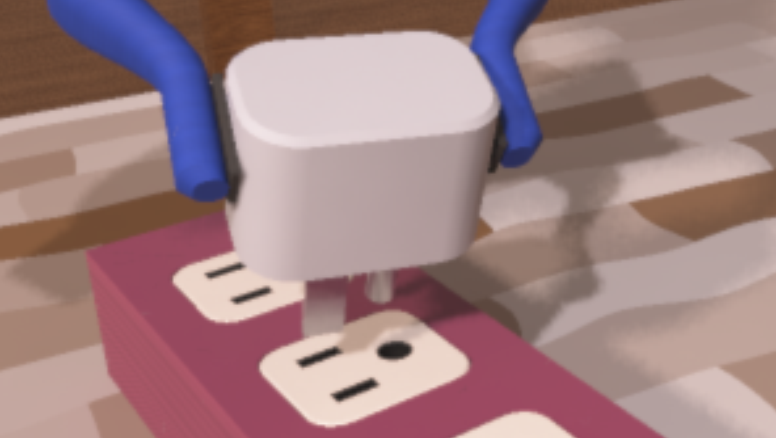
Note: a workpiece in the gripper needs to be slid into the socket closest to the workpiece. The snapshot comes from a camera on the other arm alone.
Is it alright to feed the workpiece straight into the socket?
No. Tilt the workpiece's tail end 7.9 deg to the left and 18.3 deg further from the camera, pivoting on its leading end. Roll it 14.7 deg anticlockwise, as seen from its tail end. Move the workpiece 2.1 mm to the right. Then guide it straight in.
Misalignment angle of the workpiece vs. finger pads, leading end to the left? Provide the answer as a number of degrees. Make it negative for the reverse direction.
0.0
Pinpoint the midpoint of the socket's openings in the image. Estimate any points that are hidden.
(364, 362)
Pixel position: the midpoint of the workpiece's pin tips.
(344, 299)
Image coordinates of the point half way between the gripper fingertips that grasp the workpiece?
(371, 173)
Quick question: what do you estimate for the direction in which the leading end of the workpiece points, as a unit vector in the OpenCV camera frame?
[-0.15, 0.78, 0.60]
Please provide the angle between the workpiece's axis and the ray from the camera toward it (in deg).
43.8
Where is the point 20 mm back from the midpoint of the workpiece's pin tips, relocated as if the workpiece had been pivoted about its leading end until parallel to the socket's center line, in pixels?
(333, 186)
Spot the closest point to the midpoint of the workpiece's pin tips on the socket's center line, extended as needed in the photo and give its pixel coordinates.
(357, 296)
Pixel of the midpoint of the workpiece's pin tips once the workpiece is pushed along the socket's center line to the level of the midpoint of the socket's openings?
(351, 365)
